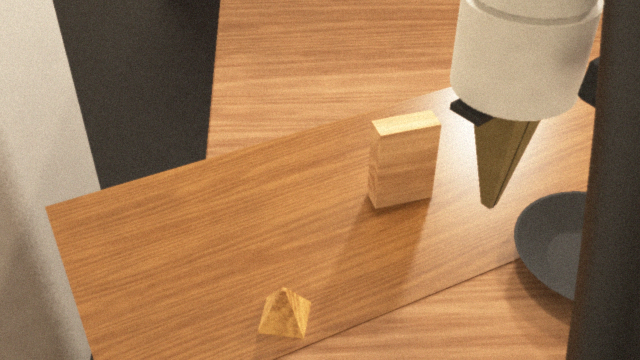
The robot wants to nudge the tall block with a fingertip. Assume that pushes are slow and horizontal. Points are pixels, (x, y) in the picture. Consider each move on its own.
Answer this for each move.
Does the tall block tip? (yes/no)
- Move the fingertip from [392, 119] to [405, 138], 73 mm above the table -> yes
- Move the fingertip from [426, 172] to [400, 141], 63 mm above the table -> yes
